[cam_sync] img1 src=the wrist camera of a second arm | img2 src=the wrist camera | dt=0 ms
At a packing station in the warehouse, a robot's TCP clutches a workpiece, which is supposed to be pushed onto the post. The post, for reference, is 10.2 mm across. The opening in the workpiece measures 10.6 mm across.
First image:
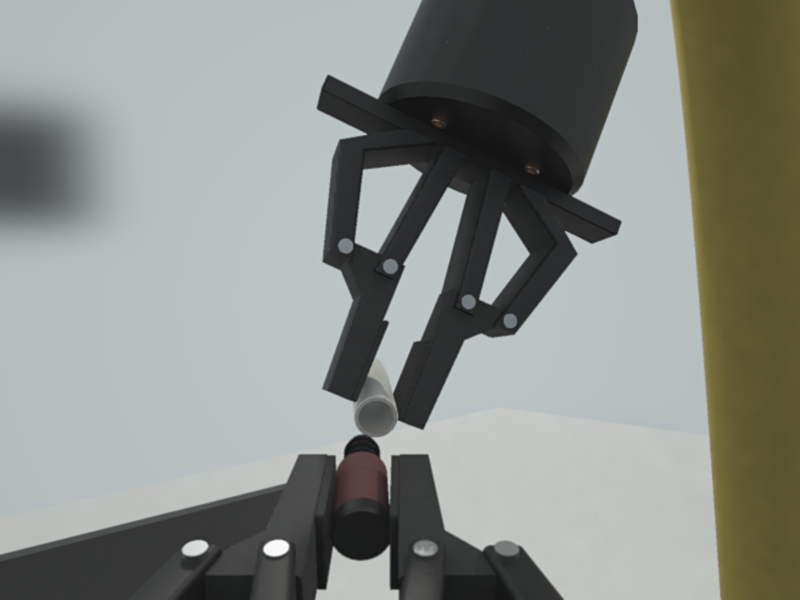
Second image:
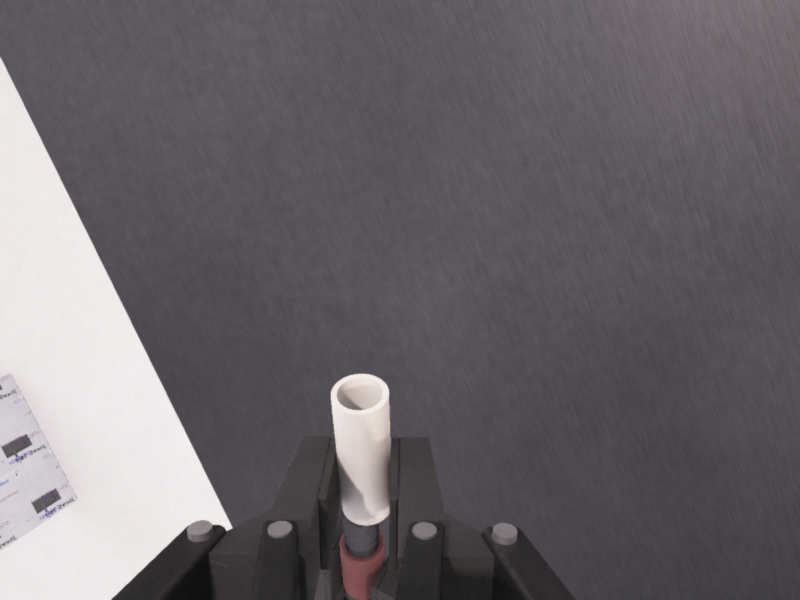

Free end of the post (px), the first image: (362, 447)
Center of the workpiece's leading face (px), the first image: (376, 417)
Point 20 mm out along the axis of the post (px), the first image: (362, 416)
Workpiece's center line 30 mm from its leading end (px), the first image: (370, 383)
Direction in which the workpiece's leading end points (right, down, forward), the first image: [0.10, 0.21, -0.97]
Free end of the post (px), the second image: (360, 514)
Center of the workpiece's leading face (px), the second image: (367, 504)
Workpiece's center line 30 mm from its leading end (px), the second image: (361, 424)
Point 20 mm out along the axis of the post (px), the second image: (358, 471)
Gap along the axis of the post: 12.2 mm
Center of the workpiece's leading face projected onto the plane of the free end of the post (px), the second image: (368, 529)
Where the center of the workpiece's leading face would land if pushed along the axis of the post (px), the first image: (376, 436)
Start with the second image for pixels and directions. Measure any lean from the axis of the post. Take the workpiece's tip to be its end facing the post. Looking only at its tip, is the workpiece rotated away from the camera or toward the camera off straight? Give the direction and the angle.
Toward the camera, 4°
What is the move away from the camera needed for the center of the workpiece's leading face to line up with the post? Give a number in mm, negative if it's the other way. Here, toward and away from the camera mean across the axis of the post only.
4.9
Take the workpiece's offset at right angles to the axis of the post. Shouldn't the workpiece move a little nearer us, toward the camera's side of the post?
No
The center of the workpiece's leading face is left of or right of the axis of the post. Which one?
Right
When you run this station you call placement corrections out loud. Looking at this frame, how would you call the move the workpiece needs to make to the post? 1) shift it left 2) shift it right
1
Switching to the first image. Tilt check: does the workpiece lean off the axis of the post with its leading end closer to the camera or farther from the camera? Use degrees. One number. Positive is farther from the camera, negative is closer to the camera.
-3
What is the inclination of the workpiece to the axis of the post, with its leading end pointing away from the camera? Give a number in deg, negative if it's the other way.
-3
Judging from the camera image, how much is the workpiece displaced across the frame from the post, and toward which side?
4.2 mm toward the right
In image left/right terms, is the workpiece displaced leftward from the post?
No
